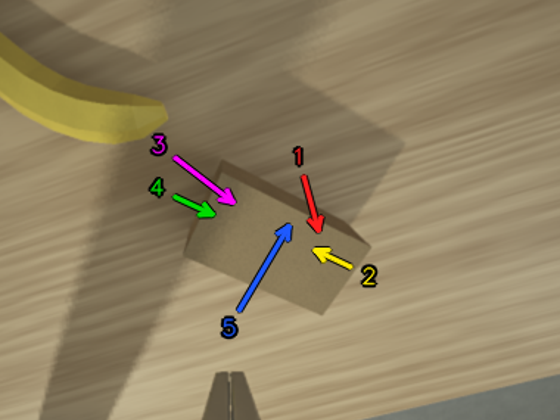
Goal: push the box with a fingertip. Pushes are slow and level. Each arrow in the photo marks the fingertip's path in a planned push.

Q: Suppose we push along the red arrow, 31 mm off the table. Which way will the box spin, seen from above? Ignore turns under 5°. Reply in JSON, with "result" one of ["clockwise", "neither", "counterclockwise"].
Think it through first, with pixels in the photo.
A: The push goes from (303, 176) to (318, 230).
In the photo, it goes mostly down.
The center of mass is at (271, 236).
The push's line passes right of the center of mass.
Pushing down, right of the center of mass, turns it clockwise.
Answer: {"result": "clockwise"}
